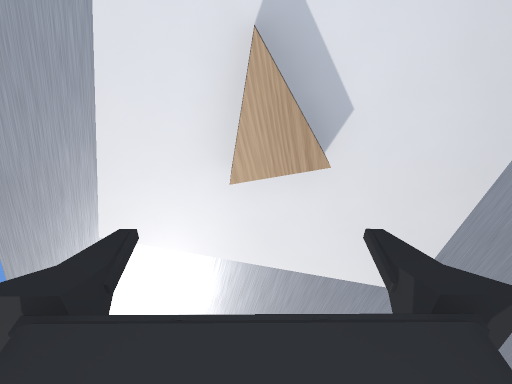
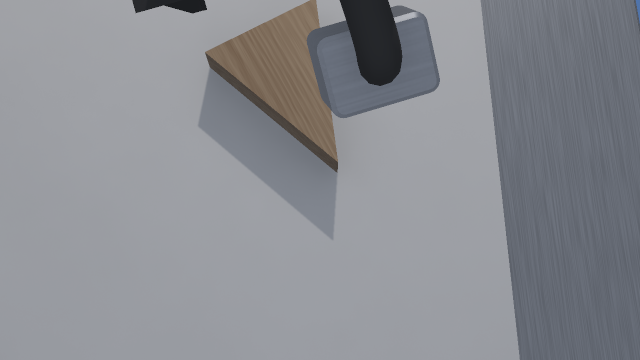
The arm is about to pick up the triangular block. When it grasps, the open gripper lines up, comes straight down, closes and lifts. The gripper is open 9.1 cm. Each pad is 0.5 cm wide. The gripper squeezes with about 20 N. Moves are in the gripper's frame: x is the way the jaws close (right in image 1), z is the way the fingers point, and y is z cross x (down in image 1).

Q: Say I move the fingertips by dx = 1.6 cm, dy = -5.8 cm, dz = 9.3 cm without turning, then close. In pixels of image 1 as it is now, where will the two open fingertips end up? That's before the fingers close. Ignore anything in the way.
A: (199, 43) and (361, 44)

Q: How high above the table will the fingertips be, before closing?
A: 1.4 cm

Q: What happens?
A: It's held firmly, and lifts cleanly.

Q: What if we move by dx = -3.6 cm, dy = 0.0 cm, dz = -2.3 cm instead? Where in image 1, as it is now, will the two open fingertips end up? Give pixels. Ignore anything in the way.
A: (10, 277) and (280, 277)

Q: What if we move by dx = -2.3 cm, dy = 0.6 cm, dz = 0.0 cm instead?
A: (86, 244) and (306, 243)

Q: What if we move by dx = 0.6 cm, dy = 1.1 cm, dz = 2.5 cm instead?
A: (171, 217) and (355, 217)

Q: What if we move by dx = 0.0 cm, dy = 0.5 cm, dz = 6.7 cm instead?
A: (175, 166) and (327, 166)
